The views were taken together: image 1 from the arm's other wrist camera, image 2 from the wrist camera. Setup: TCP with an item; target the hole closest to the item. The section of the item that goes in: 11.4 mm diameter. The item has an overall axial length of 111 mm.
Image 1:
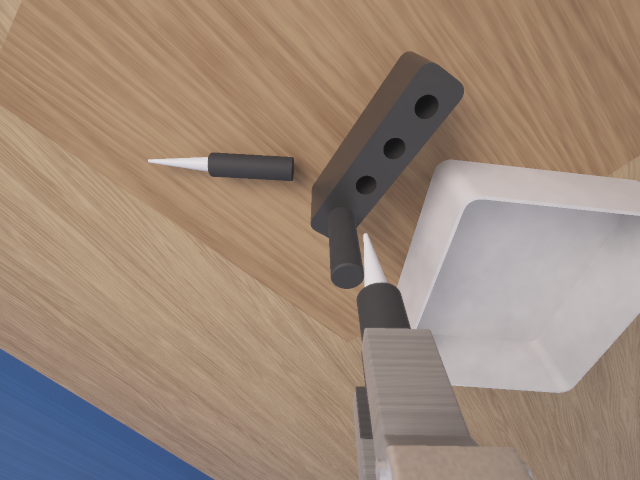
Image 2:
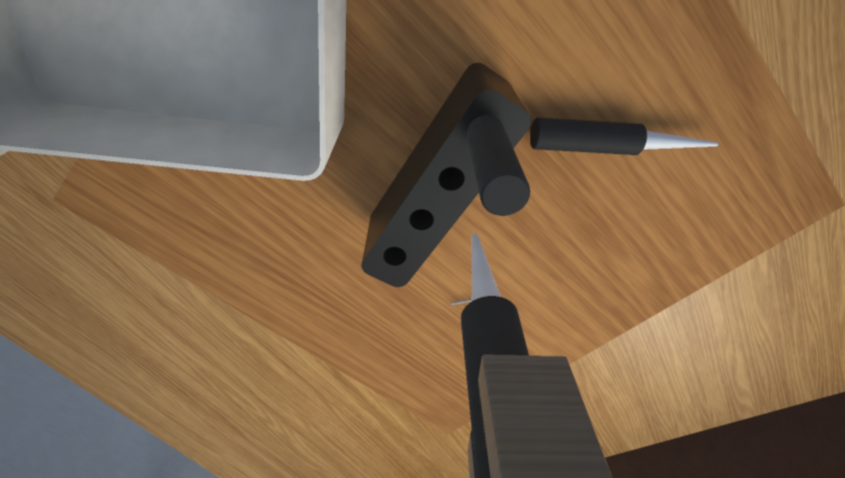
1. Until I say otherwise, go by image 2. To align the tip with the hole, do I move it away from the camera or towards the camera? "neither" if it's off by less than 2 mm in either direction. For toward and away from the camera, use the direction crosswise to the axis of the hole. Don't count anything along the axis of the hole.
neither

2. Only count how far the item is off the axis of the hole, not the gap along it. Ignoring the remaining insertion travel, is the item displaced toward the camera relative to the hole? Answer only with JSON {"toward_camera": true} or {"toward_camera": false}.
{"toward_camera": true}
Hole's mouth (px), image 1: (366, 185)
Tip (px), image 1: (365, 235)
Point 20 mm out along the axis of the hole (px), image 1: (369, 199)
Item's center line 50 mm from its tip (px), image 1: (379, 302)
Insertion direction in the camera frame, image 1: [0.00, -0.56, 0.83]
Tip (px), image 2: (474, 235)
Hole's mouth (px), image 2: (451, 179)
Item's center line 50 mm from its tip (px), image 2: (490, 321)
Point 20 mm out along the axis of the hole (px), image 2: (453, 197)
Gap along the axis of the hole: 56.3 mm
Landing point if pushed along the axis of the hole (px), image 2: (464, 175)
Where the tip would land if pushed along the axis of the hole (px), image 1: (356, 188)
